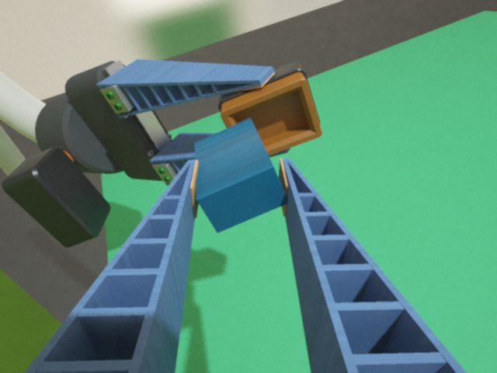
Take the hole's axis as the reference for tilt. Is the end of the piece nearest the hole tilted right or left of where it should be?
left
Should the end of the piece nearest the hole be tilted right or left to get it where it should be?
right
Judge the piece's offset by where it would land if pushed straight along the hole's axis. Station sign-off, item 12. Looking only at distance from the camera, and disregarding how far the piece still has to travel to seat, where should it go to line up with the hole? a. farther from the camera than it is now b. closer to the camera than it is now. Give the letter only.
b
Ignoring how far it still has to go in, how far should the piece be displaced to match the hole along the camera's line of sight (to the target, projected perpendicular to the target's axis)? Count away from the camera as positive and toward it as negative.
-2.9 mm
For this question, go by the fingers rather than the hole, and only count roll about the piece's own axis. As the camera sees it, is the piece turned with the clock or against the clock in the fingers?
against
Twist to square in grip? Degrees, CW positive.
+22°
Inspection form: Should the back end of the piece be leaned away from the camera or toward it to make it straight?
The back end should be leaned 3° away from the camera.
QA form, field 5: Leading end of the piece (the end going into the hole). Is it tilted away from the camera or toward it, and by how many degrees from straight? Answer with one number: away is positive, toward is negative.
3°
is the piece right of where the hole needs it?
no
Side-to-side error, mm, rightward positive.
-21.1 mm
